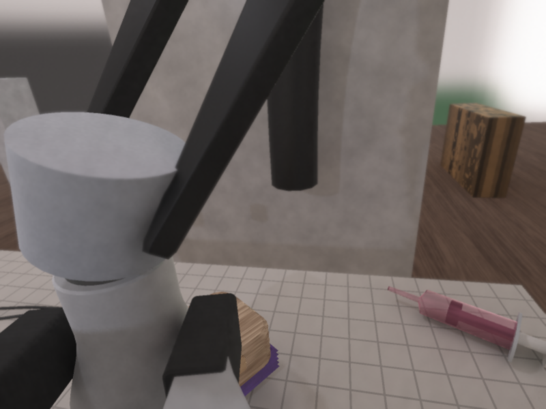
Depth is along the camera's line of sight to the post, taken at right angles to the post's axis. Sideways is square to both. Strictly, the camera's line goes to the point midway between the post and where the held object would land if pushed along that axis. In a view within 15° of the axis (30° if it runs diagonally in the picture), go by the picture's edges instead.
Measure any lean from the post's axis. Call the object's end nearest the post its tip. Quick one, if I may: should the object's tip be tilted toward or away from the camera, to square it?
Toward

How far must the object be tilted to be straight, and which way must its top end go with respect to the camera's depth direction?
15.5 degrees, top end away from the camera

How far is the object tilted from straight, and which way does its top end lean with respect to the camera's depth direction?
15.5 degrees, top end toward the camera

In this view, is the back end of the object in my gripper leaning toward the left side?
No
